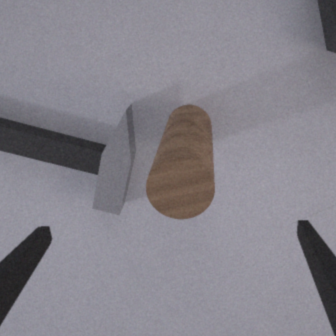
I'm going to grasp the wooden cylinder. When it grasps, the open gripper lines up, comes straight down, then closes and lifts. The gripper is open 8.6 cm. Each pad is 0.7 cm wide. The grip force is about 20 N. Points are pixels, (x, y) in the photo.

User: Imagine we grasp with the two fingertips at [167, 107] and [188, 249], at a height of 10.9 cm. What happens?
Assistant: It's held firmly, and lifts cleanly.
